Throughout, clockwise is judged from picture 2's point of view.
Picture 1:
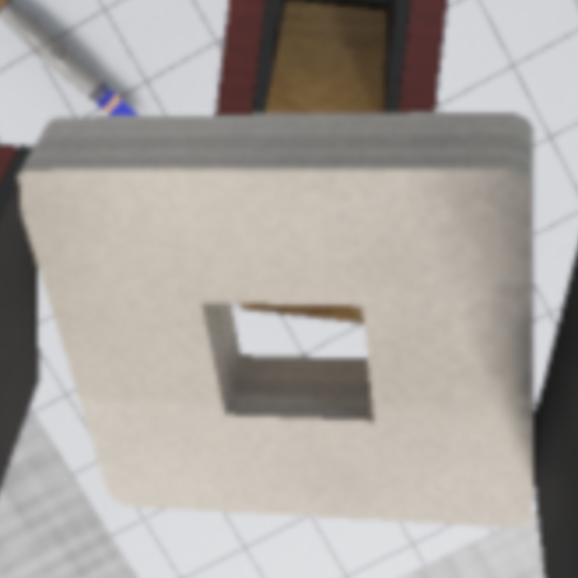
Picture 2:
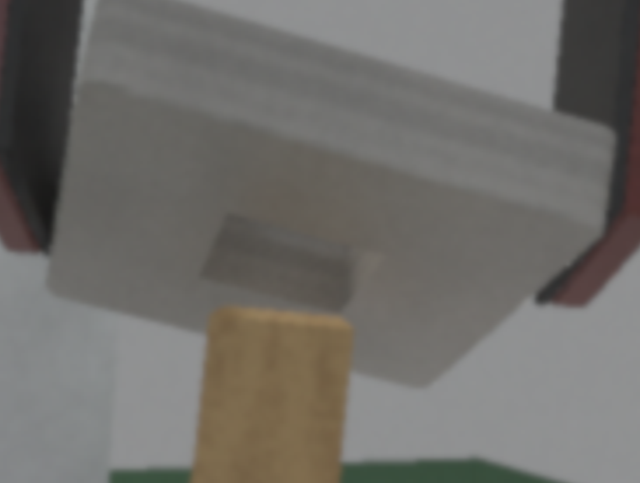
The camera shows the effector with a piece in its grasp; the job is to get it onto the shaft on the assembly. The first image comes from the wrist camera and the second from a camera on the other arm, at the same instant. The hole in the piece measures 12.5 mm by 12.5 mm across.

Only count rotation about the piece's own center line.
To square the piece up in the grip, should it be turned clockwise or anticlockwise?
Anticlockwise
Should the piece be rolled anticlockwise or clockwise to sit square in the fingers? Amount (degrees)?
Anticlockwise, 11°
